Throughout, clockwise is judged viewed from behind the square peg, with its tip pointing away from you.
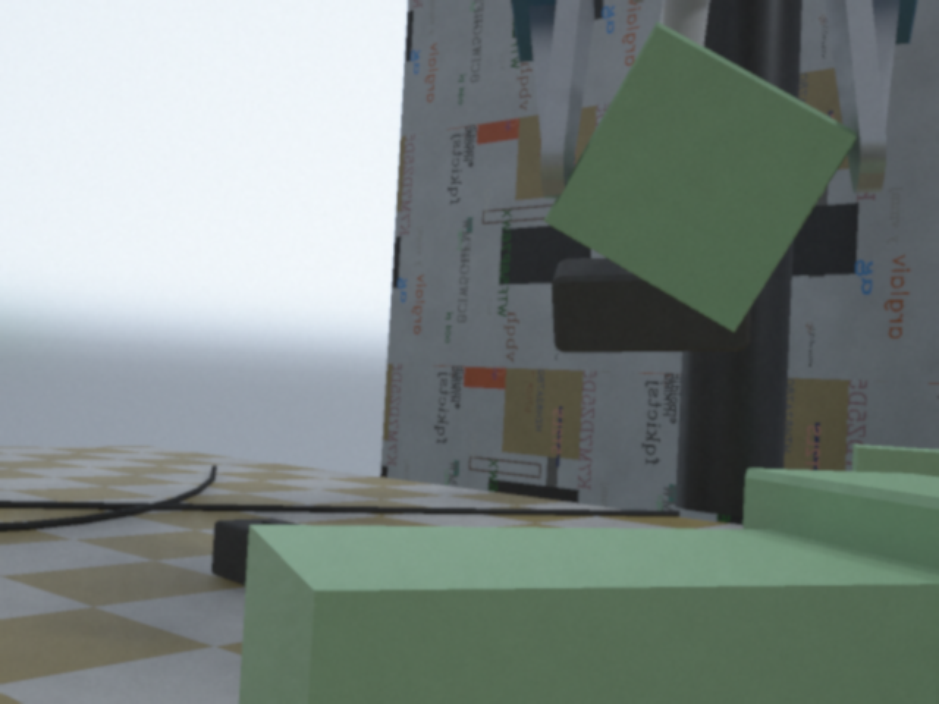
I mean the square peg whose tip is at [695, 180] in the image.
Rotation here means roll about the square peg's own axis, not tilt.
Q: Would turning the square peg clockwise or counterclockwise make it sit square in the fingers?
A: Clockwise
